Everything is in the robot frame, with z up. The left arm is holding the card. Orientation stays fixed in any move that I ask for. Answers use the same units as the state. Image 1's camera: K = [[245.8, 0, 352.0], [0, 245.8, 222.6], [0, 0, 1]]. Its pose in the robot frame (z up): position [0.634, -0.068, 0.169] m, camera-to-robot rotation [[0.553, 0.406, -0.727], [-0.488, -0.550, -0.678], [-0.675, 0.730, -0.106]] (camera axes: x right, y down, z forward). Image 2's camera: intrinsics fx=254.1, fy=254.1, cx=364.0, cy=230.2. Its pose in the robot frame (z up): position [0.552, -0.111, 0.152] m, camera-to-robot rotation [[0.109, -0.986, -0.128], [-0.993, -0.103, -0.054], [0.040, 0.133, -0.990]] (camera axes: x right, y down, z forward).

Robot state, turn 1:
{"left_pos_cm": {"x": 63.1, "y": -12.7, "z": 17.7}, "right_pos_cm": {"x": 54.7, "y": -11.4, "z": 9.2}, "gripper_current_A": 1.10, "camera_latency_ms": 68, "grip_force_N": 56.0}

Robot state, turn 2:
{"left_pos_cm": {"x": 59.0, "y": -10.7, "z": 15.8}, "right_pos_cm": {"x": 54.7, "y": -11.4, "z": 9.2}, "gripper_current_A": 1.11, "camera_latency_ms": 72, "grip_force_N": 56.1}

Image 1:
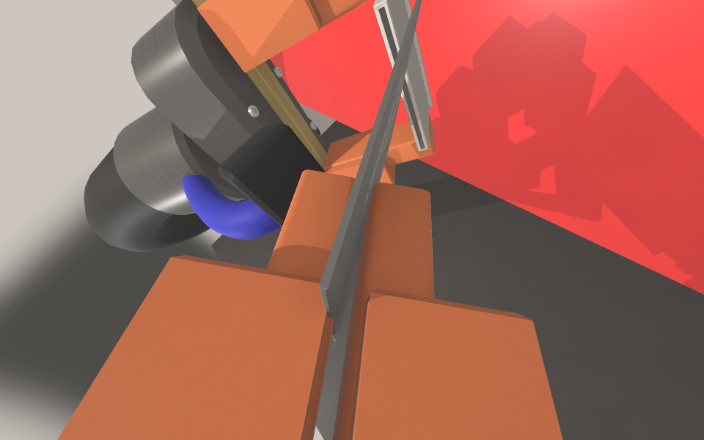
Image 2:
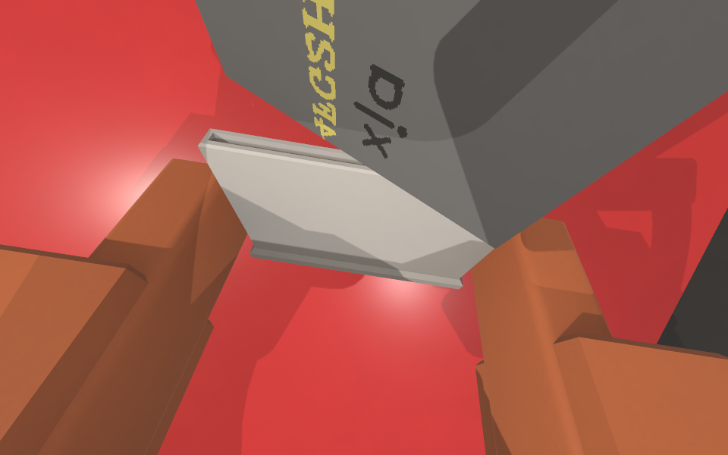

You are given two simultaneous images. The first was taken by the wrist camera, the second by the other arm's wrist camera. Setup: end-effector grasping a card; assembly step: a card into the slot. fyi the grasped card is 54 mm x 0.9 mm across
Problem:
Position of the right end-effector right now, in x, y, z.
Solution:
{"x": 54.7, "y": -11.4, "z": 9.2}
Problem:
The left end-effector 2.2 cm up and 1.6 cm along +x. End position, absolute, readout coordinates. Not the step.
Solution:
{"x": 60.6, "y": -10.7, "z": 18.0}
